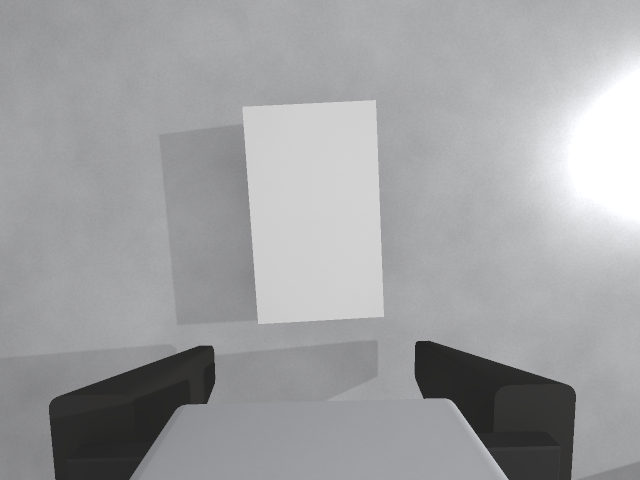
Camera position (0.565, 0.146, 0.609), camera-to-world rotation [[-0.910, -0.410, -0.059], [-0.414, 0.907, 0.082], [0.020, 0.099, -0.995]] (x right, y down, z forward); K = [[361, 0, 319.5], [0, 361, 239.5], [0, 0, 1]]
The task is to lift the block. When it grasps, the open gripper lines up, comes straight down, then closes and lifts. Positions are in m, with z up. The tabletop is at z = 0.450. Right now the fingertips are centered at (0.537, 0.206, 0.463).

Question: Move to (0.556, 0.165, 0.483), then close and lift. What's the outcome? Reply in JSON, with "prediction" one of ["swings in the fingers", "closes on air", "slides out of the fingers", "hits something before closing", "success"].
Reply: {"prediction": "closes on air"}

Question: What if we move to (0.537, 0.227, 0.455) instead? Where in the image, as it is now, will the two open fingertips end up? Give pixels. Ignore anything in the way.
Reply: (200, 399) and (389, 394)
